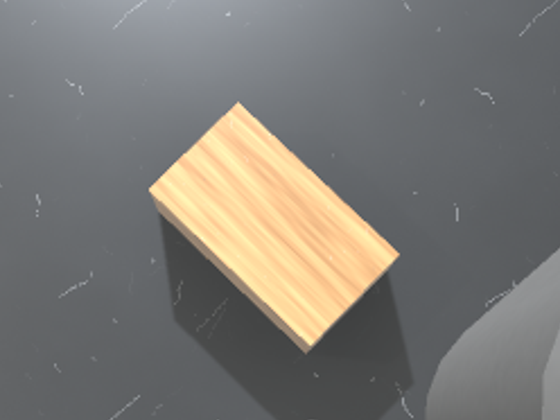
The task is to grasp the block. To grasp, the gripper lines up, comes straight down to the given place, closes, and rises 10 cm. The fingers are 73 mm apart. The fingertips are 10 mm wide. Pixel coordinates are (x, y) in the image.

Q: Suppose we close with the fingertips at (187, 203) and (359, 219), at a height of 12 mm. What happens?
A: A finger hits the block on the way in.
